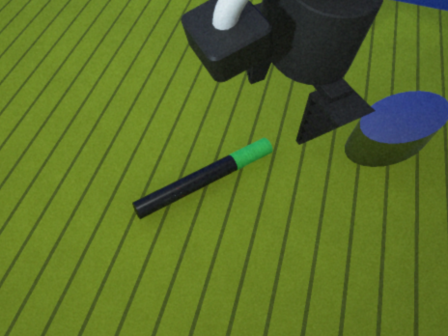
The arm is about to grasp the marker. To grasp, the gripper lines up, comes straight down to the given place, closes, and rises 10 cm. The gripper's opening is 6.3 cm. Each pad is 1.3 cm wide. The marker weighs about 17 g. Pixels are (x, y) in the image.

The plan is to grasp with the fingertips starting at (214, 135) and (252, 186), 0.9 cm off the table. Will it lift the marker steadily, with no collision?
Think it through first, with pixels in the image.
Way in: clear.
The fingers overlap it by 0.7 cm from their tips.
Width at the pads: 1.5 cm
Once gripped, the pads press on it about 5° from head-on.
Weight: about 17 g
Center of mass: (205, 176), 3.1 cm horizontally from the middle of where it's gripped
The pads can hold that.
Answer: Yes.
